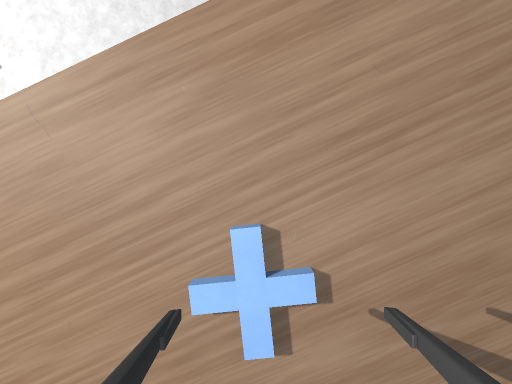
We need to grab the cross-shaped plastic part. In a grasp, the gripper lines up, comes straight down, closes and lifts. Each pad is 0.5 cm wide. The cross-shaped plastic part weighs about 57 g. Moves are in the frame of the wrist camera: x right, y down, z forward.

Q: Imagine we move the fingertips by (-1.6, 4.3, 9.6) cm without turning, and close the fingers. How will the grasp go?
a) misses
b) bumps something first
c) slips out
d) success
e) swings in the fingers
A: b
